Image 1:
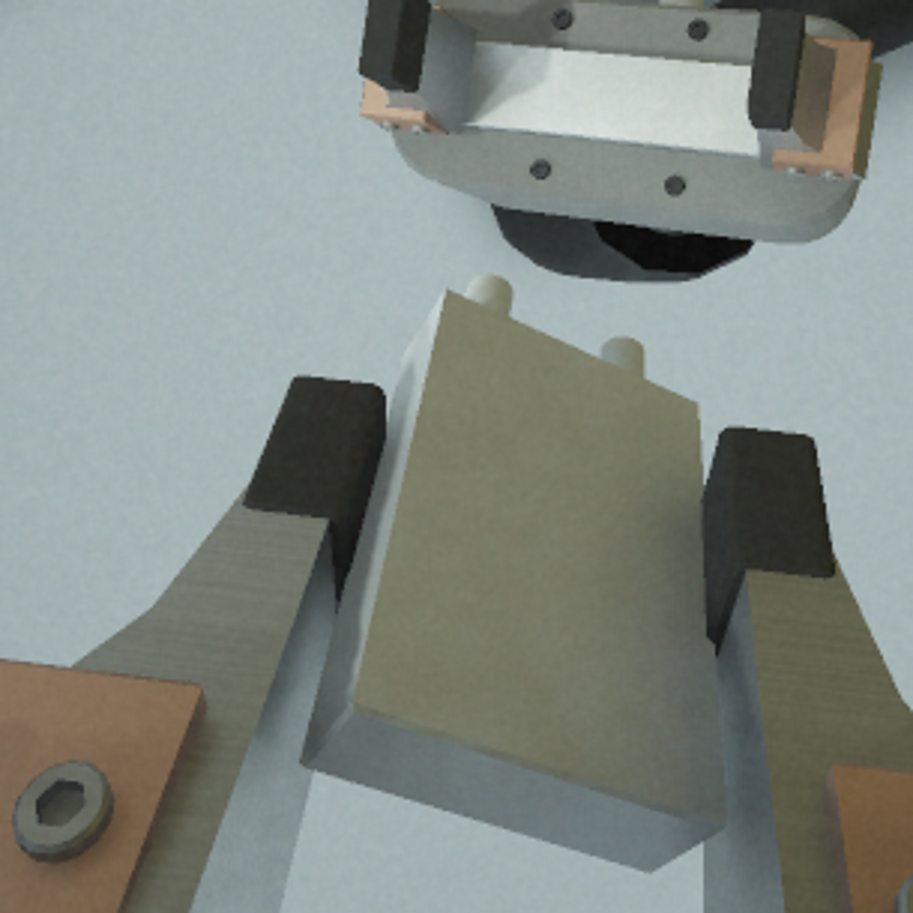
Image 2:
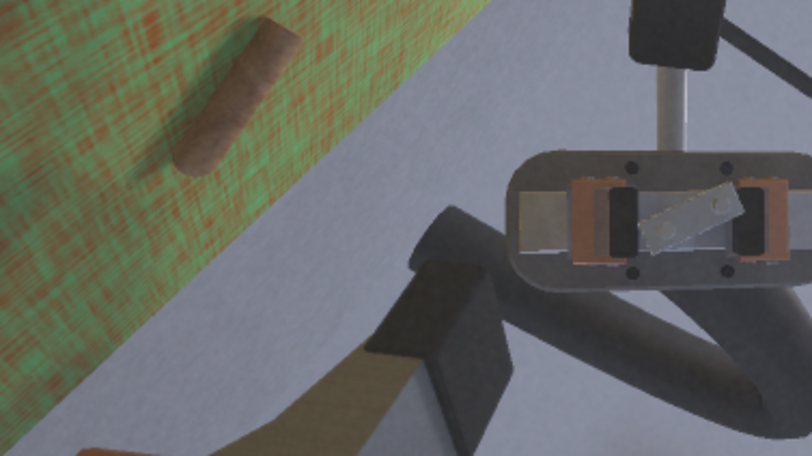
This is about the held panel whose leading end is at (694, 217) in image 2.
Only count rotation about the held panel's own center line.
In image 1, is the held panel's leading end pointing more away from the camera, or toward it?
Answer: away
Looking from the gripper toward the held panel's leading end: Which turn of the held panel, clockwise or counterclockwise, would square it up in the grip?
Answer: counterclockwise
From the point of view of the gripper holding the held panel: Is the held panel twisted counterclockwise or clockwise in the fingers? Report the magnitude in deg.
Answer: 24.4° clockwise
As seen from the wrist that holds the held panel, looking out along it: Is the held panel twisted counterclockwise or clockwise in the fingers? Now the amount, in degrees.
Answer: 24.4° clockwise
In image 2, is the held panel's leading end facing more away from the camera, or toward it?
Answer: toward
